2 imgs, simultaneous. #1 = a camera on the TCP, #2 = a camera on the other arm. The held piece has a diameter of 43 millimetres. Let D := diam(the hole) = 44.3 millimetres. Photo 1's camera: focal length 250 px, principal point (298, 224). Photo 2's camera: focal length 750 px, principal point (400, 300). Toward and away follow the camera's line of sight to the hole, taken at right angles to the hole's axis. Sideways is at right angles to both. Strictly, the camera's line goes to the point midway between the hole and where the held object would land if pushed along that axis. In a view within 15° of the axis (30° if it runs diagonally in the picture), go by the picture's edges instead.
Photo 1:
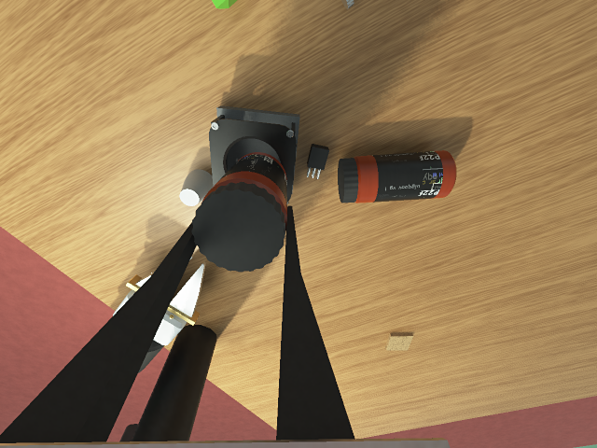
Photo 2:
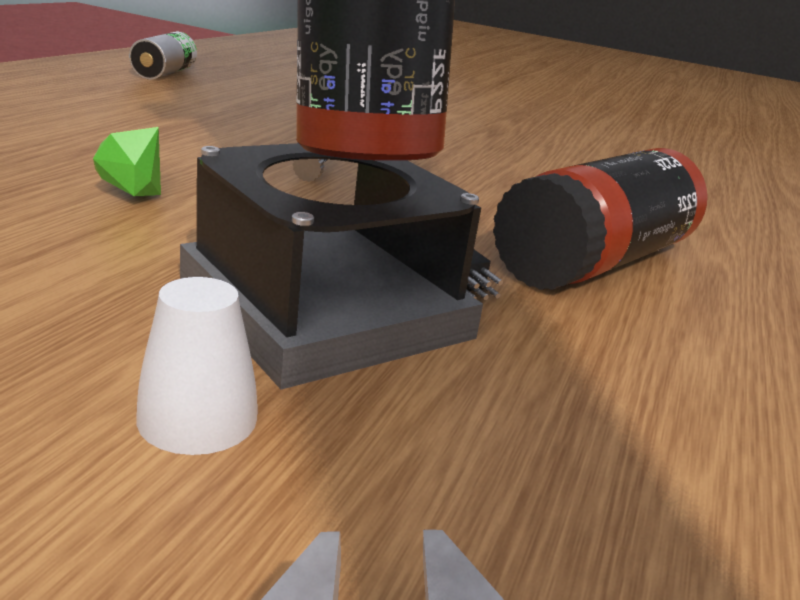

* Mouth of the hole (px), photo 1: (253, 166)
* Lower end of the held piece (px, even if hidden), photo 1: (259, 179)
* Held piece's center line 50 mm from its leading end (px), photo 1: (251, 200)
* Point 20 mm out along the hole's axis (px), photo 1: (249, 176)
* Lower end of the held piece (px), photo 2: (370, 150)
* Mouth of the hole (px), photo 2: (337, 176)
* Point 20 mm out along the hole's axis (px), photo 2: (343, 109)
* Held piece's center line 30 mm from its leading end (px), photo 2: (374, 42)
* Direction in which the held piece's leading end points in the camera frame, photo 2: [-0.06, 0.94, 0.32]
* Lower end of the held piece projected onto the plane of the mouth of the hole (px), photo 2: (366, 181)
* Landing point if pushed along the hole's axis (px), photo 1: (261, 175)

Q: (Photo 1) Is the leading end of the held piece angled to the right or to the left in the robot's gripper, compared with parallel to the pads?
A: Left

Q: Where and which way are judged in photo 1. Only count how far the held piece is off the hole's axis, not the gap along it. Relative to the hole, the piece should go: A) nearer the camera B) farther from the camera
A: A

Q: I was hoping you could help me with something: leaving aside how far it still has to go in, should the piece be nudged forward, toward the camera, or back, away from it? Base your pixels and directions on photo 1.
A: forward

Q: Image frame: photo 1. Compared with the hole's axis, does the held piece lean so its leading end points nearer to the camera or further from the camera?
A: Further
